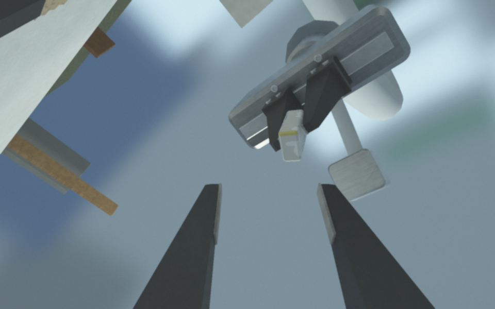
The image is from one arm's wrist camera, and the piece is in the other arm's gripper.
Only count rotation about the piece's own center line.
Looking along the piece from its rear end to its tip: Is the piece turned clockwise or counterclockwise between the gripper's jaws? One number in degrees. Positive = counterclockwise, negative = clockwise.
27.0
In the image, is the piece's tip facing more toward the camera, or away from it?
toward
